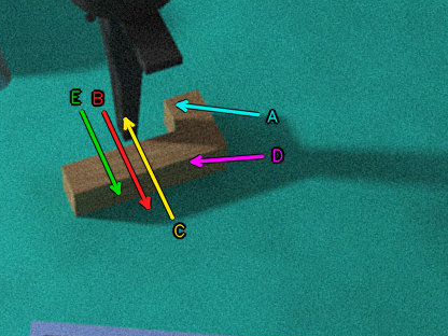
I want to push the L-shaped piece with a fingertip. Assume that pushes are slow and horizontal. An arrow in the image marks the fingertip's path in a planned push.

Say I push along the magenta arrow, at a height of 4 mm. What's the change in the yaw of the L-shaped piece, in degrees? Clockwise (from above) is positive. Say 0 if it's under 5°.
0
